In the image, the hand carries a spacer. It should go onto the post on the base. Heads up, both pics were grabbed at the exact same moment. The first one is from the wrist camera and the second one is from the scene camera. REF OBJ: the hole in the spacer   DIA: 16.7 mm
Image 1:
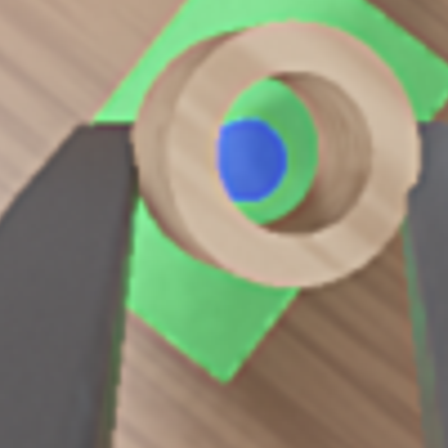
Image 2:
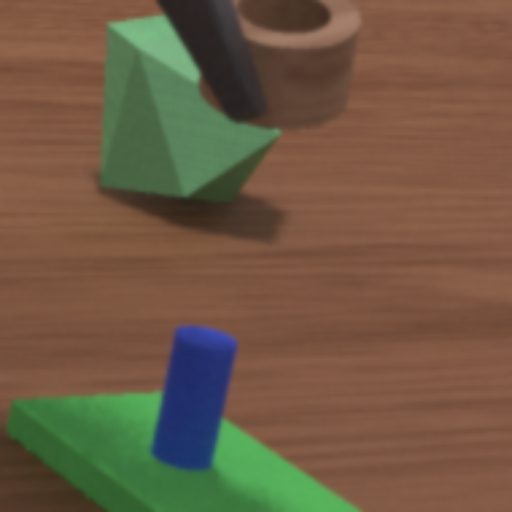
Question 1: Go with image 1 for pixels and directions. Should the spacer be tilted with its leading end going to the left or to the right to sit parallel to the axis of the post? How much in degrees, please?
Right, 17°
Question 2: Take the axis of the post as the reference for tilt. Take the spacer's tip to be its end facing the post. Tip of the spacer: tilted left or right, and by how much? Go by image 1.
Left by 17°
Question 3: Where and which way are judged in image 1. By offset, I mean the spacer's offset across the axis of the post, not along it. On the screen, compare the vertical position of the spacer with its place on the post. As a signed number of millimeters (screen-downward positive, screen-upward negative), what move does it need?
+2.9 mm
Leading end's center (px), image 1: (248, 149)
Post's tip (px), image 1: (245, 161)
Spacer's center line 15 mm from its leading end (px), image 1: (290, 152)
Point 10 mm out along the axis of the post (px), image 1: (244, 163)
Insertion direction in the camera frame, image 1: [0.00, 0.07, 1.00]
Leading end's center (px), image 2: (272, 92)
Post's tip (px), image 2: (206, 337)
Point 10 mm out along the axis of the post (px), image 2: (216, 287)
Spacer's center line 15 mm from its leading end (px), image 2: (282, 20)
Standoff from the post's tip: 4.89 cm
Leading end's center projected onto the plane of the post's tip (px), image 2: (220, 343)
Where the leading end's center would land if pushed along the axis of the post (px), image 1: (252, 140)
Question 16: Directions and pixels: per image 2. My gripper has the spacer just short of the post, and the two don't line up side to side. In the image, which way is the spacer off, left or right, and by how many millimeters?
Right, 2.7 mm
